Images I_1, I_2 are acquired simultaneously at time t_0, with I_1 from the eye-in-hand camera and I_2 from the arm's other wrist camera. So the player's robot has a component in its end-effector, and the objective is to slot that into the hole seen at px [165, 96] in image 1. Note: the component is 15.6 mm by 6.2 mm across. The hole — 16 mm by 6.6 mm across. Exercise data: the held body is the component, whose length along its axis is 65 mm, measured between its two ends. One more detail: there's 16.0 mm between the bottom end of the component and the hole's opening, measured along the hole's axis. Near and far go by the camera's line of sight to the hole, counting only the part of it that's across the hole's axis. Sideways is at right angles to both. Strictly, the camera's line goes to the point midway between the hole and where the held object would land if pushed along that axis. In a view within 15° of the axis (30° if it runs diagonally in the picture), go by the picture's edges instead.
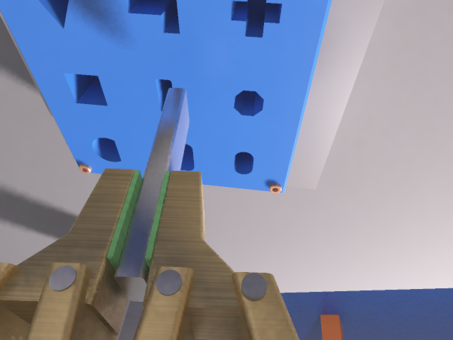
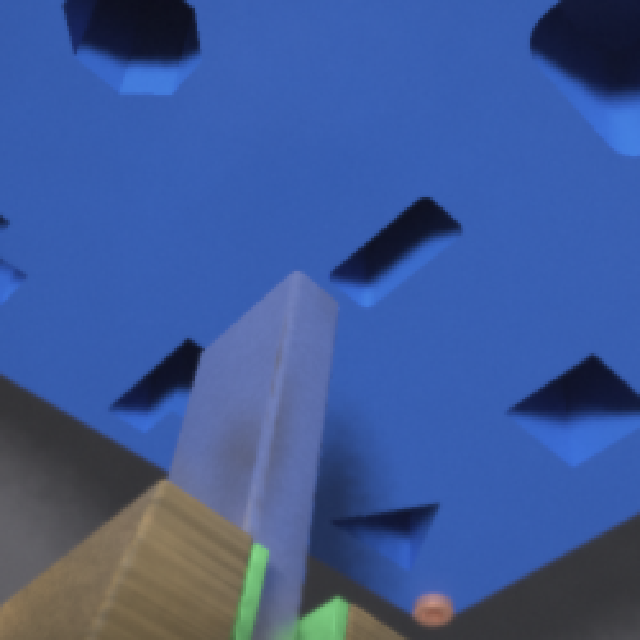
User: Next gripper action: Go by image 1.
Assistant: Tilt the component's tail end 5 degrees left, pivoting on its tip. Move the component 6 mm left and 11 mm away from the camera. Then slide it straight in.
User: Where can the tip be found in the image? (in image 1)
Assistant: [179, 106]
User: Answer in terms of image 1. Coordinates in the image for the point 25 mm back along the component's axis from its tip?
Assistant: [167, 157]
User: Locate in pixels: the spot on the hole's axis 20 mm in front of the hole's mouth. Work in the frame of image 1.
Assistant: [151, 127]
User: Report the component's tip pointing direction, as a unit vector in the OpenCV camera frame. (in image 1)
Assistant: [0.04, -0.76, 0.65]
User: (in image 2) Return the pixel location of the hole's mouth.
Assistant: [394, 254]
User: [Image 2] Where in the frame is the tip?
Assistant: [269, 332]
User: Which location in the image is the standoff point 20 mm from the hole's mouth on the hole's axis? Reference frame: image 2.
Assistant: [392, 376]
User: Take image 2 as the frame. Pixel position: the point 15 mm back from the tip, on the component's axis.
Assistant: [249, 429]
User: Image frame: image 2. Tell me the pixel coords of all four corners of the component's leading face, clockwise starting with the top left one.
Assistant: [196, 357], [297, 267], [344, 307], [243, 392]
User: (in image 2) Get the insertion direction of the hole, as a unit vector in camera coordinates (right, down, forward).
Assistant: [-0.03, -0.78, 0.63]
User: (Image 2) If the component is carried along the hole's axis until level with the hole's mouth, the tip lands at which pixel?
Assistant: [281, 237]
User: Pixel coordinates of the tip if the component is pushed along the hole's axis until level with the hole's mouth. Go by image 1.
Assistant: [188, 82]
